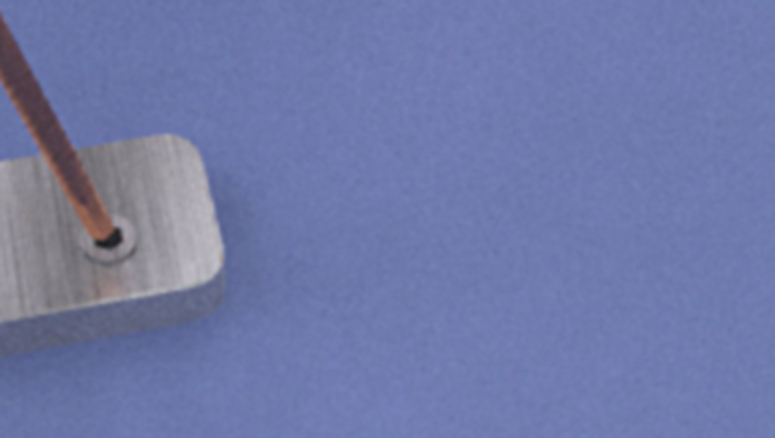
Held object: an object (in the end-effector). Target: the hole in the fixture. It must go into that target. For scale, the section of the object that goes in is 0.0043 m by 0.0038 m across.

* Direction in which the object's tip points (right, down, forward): [0.17, 0.45, 0.87]
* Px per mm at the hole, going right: 6.4
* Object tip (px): (101, 229)

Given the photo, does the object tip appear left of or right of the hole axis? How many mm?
Left, 1 mm

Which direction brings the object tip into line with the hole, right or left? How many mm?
Right, 1 mm

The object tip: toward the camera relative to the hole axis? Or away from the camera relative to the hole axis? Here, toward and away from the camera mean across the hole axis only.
Toward
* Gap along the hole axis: 5 mm

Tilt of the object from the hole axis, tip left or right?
Right

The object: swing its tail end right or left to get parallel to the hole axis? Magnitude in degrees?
Right, 11°
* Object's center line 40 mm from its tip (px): (8, 62)
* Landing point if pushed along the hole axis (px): (105, 246)
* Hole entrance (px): (108, 237)
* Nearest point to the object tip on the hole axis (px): (104, 221)

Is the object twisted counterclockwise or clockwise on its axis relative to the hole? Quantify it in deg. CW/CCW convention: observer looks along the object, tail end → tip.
Unclear from this view: probably between 5° clockwise and 24° counterclockwise. A closer look or another angle would help.
